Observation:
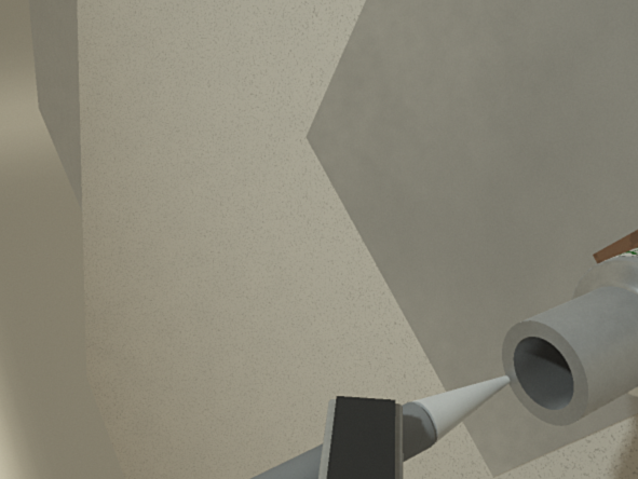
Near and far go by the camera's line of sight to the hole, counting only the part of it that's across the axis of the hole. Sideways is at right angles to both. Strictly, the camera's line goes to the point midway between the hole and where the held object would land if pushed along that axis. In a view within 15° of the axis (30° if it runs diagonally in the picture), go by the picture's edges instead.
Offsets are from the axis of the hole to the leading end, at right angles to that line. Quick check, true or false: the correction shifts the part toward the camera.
True
